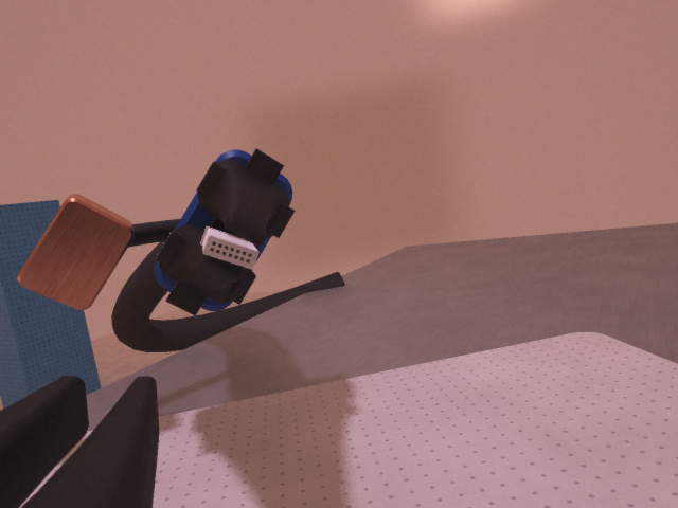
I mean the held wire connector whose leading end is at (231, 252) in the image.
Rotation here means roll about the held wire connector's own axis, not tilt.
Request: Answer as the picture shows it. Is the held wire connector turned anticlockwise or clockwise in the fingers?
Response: Anticlockwise
